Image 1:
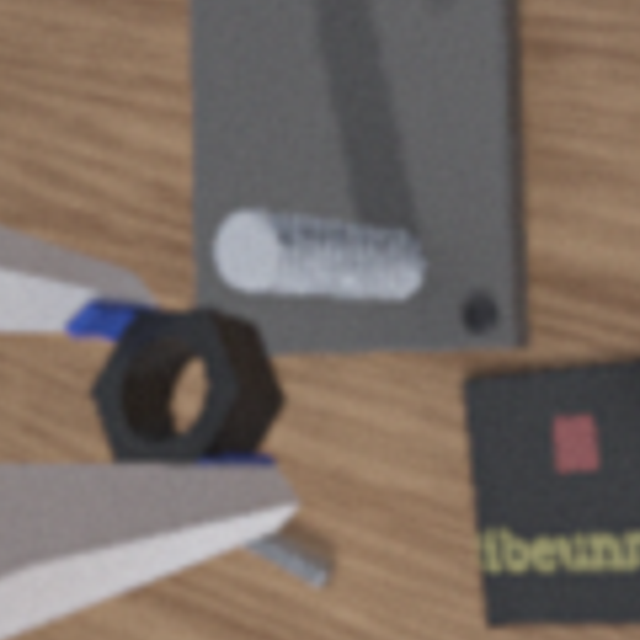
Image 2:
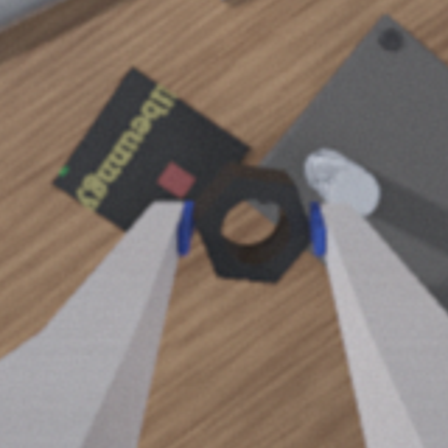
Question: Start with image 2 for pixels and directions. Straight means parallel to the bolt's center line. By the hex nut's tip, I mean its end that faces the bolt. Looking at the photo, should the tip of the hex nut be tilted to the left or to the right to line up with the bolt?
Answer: To the right.
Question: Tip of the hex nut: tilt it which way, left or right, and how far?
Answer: 5° to the right
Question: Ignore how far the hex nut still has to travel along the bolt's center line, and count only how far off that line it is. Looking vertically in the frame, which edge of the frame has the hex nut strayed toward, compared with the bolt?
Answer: The top edge
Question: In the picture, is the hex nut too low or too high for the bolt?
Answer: It's too high in the picture.
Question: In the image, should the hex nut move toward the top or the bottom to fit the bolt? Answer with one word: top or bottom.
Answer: bottom
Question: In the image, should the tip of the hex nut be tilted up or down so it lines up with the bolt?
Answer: down
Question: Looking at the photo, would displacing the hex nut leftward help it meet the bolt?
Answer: No
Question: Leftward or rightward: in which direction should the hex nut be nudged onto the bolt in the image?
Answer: Rightward
